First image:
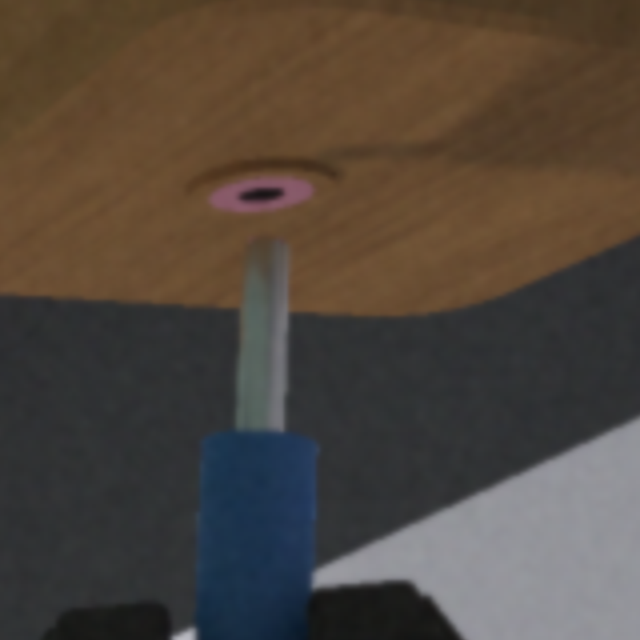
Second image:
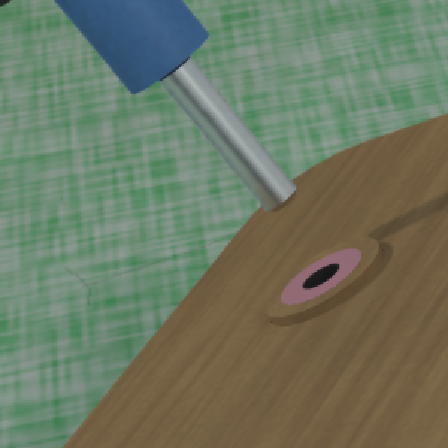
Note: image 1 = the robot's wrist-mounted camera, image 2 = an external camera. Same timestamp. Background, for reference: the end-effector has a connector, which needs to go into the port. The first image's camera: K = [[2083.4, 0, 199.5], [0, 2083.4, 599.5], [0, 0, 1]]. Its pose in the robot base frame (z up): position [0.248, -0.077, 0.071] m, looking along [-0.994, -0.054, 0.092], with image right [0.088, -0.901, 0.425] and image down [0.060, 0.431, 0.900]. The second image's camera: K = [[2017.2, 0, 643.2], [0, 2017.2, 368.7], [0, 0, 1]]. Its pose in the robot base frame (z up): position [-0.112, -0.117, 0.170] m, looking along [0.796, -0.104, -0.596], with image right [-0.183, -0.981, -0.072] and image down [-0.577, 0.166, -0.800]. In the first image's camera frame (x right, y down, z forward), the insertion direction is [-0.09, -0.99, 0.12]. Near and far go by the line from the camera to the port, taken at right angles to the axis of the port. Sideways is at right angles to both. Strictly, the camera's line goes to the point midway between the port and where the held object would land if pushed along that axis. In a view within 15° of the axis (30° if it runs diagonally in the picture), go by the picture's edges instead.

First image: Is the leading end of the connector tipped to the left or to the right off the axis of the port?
Right

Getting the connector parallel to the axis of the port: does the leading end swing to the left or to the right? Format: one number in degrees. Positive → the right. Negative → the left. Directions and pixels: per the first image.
-7

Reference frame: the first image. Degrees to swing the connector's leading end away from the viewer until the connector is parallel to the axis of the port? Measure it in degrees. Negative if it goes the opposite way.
-4

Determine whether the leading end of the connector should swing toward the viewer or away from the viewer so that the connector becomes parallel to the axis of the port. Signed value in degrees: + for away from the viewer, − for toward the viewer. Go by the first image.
-4

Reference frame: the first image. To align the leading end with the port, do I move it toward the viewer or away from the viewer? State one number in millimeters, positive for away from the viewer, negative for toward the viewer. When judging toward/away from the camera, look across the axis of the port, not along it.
7.2

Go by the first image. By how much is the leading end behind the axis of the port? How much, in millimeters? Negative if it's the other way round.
-7.2
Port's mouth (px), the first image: (261, 194)
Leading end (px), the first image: (266, 240)
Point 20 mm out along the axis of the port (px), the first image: (282, 413)
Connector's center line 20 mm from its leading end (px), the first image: (258, 467)
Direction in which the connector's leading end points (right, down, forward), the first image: [0.04, -0.98, 0.18]
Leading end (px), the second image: (284, 203)
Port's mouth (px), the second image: (321, 276)
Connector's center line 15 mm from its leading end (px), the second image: (190, 87)
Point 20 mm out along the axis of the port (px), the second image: (214, 110)
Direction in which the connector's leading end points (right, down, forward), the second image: [0.56, 0.74, 0.37]
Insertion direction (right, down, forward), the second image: [0.45, 0.78, 0.44]
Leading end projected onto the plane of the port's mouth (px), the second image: (316, 252)
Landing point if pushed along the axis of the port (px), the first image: (259, 169)
